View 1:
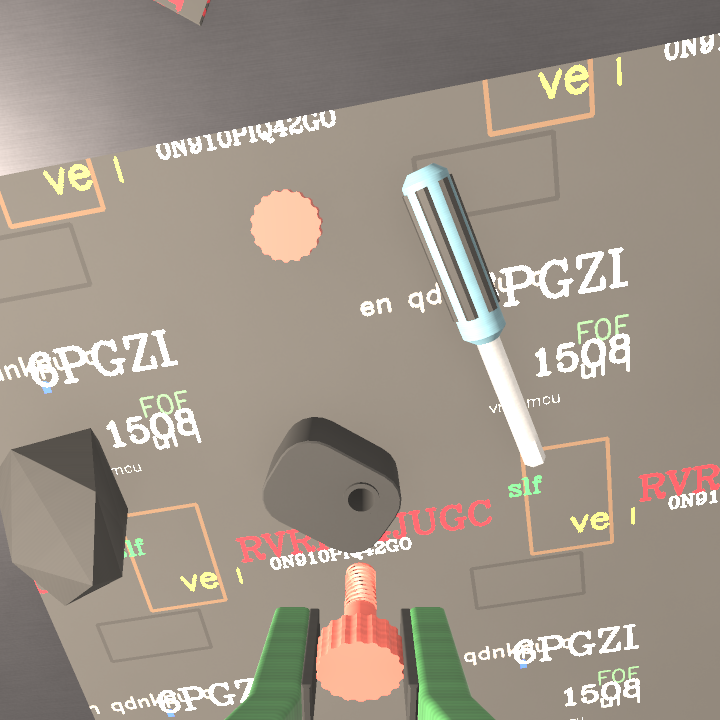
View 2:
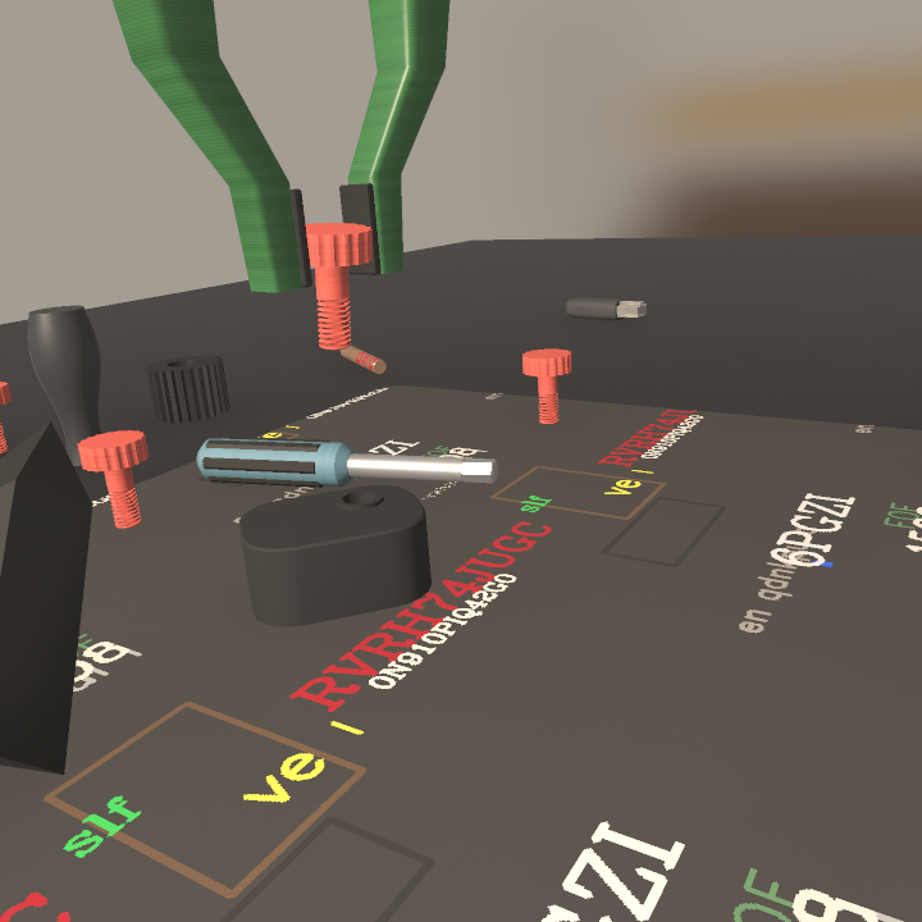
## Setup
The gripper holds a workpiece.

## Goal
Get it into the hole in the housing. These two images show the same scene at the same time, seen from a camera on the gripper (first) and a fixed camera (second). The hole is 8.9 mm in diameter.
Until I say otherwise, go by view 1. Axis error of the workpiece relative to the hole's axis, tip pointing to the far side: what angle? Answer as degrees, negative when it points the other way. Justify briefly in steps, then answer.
Tip at (360, 573)
20 mm back along its center line: (360, 640)
If it were straight, that would be at (360, 633)
The difference has a component of 8.1 px to the far side
At about 3.51 px/mm, that's 8.1 / 3.51 = 2.3 mm
Its tail end leans asin(2.3 / 20) = 7° that way, so its tip points to the near side
Answer: -7
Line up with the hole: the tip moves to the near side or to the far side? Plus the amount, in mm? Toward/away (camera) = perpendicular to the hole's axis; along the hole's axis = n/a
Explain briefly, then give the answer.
View 1: tip at (360, 573), hole at (361, 500)
View 2: tip at (335, 345), hole at (359, 497)
Let g be the gap along the axis, d the offset away from view 1's camera, and s the offset to the right in view 1
s ≈ -0.2 mm
In view 1 it looks 18.5 mm out along the axis: 0.53 g + 0.85 d = 18.5
In view 2 it looks 37.1 mm out along the axis: 0.94 g - 0.27 d + 0.22 s = 37.1
Solving: g = 38.8 mm, d = -2.4 mm
Answer: Far side, 2.4 mm
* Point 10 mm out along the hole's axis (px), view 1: (361, 517)
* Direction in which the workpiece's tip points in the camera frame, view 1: [0.01, -0.41, 0.91]
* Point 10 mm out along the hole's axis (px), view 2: (355, 460)
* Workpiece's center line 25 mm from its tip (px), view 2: (330, 240)
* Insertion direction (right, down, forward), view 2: [0.07, 0.95, 0.32]
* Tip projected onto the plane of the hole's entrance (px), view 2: (352, 495)
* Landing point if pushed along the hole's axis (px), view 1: (360, 493)
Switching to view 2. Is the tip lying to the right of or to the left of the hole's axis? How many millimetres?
Left, 1.8 mm
